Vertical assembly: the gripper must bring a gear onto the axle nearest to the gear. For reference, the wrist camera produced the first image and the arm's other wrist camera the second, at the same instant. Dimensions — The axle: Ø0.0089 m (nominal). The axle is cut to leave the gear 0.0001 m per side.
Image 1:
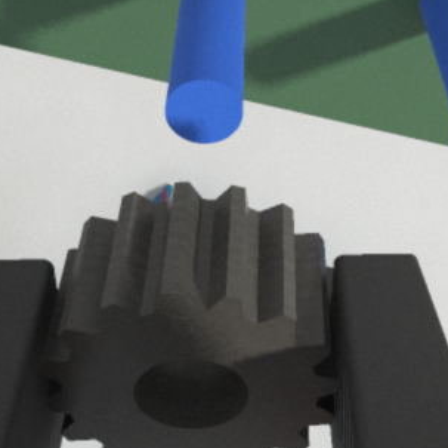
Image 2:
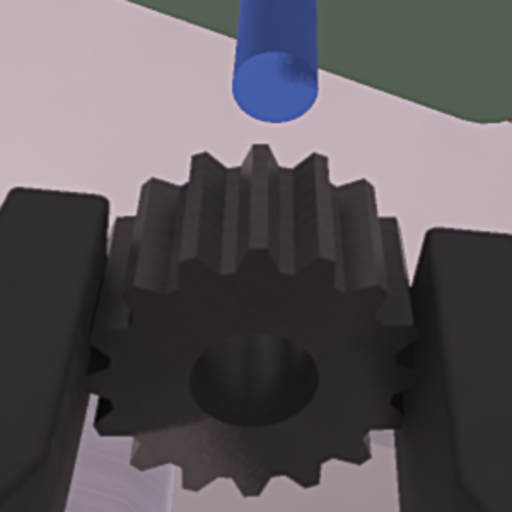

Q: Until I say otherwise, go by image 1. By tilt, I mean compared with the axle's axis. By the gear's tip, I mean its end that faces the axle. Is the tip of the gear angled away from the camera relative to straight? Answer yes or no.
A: no
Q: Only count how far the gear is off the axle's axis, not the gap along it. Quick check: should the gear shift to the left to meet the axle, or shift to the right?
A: It should shift to the left.
